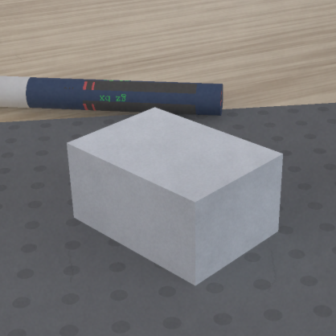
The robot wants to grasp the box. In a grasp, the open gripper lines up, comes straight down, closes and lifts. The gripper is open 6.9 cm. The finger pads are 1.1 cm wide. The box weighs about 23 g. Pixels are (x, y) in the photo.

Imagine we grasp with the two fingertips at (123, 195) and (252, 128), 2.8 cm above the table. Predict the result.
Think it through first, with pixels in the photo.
Way in: clear.
The fingers overlap it by 0.3 cm from their tips.
Width at the pads: 4.5 cm
Once gripped, the pads press on it head-on.
Weight: about 23 g
Center of mass: (172, 187), 0.7 cm horizontally from the middle of where it's gripped
The pads can hold that.
Answer: It's held firmly, and lifts cleanly.
